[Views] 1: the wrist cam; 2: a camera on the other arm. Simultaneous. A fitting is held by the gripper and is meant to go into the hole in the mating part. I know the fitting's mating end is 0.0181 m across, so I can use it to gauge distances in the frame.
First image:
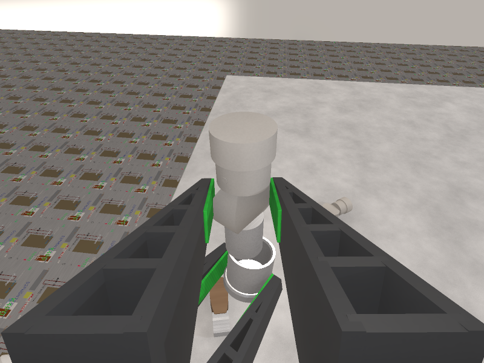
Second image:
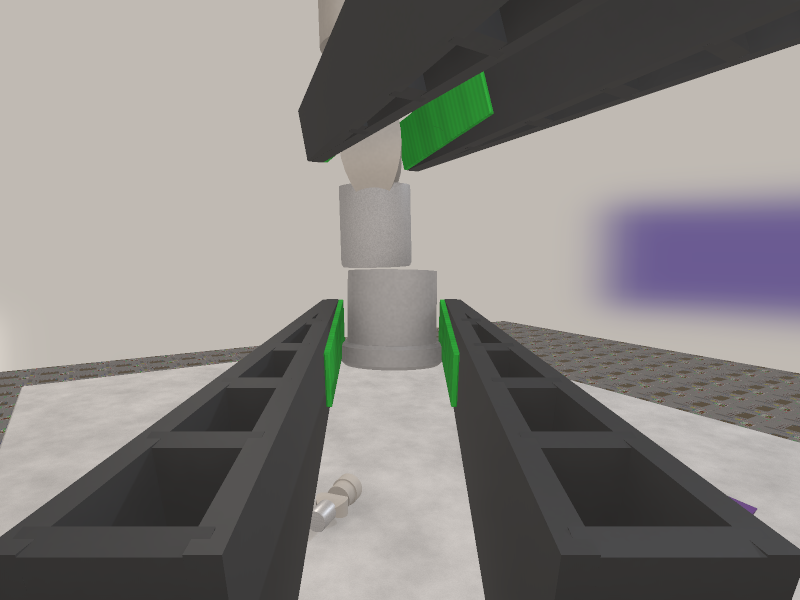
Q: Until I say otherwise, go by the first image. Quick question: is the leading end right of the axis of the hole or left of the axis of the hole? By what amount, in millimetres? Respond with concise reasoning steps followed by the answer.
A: Leading end at [244, 245], hole at [252, 250]
Gap along the axis ≈ 1.2 mm
Pushed straight in, it lands at [243, 247]
Its miss has a component of 8.4 px left
Scale that way ≈ 2.04 px/mm
Offset = 8.4 / 2.04 = 4.1 mm
=> left, 4.1 mm

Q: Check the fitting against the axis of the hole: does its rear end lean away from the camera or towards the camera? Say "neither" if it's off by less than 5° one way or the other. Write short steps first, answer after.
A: If it were straight, the fitting would be seen about 44° from end-on
It's seen about 41° from end-on
Its rear end leans 44 - 41 = 3° towards the camera, so its leading end points away from the camera
=> neither

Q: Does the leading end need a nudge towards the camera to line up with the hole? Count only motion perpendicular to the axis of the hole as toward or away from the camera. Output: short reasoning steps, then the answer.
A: The first image: leading end at [244, 245], hole at [252, 250]
The second image: leading end at [376, 266], hole at [392, 271]
Let g be the gap along the axis, d the offset away from the first image's camera, and s the offset to the right in the first image
s ≈ -4.1 mm
In the first image it looks 1.6 mm out along the axis: 0.69 g + 0.72 d + 0.01 s = 1.6
In the second image it looks 1.3 mm out along the axis: 1.0 g - 0.04 d - 0.02 s = 1.3
Solving: g = 1.3 mm, d = 1.1 mm
=> yes

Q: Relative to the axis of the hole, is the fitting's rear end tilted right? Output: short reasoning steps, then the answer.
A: Leading end at [244, 245]
50 mm back along its center line: [243, 160]
If it were straight, that would be at [253, 157]
The difference has a component of 9.9 px left
At about 2.51 px/mm, that's 9.9 / 2.51 = 3.9 mm
Its rear end leans asin(3.9 / 50) = 4° that way, so its leading end points right
=> no
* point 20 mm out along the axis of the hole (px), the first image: [256, 219]
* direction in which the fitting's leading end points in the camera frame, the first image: [0.02, 0.80, 0.60]
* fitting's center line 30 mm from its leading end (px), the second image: [373, 147]
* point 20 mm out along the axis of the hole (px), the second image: [393, 194]
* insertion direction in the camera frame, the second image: [-0.01, 1.00, 0.00]
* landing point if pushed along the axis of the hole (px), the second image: [376, 270]
